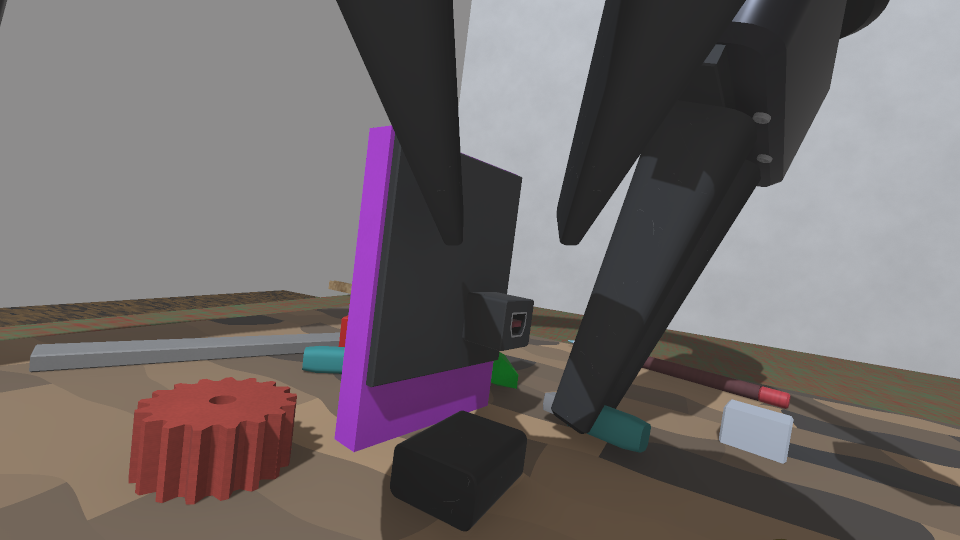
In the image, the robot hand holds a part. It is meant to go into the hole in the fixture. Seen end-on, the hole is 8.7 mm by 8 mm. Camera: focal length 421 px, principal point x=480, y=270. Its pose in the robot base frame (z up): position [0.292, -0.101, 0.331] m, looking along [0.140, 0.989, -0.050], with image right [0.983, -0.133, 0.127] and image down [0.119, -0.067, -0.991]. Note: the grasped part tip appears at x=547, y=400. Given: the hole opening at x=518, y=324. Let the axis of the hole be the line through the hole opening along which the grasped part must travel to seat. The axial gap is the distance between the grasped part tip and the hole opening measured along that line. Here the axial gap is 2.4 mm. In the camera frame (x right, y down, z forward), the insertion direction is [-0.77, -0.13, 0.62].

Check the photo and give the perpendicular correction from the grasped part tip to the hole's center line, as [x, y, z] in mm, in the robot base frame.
[-19.9, -18.8, 34.0]
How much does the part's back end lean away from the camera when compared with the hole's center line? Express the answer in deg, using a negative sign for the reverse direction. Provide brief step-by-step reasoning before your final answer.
Tip at x=547, y=400
30 mm back along its center line: x=615, y=426
If it were straight, that would be at x=616, y=426
The difference has a component of 0.9 px nearer to the camera
At about 0.83 px/mm, that's 0.9 / 0.83 = 1.1 mm
Its back end leans asin(1.1 / 30) = 2° that way, so its tip points further from the camera
Answer: -2
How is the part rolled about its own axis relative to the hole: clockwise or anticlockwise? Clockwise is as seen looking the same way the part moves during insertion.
Clockwise
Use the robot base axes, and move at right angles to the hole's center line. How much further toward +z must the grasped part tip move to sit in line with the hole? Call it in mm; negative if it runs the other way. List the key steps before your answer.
Move toward the bottom of the picture ≈ -24.9 mm, along [-0.21, -0.20, -0.96]
Move further from the camera ≈ -35.9 mm, along [0.70, 0.66, -0.28]
z: -24.9 × -0.96 + -35.9 × -0.28 = 34.0 mm
Answer: 34.0
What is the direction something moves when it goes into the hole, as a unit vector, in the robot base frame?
[-0.69, 0.73, 0.00]
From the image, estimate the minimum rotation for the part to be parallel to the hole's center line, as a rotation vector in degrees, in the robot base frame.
[0, 0, 2]
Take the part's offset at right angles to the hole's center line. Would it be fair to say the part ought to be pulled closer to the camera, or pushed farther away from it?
pulled
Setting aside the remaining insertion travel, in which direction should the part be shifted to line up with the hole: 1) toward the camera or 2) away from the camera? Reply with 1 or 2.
1
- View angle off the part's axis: 62 degrees
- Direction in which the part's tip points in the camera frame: [-0.75, -0.13, 0.65]
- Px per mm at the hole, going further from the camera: 1.4
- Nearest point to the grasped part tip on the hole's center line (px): x=523, y=325
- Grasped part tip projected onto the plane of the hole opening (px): x=542, y=398
